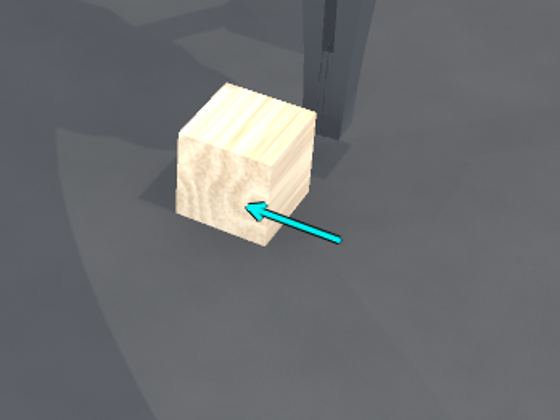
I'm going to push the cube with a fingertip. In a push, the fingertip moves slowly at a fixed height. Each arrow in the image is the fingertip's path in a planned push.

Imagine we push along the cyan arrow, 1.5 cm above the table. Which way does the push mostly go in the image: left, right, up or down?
left

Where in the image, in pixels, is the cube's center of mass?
[245, 163]

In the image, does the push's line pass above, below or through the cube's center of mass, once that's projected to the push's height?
Below it

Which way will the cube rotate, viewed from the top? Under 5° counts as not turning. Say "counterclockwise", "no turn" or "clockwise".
clockwise
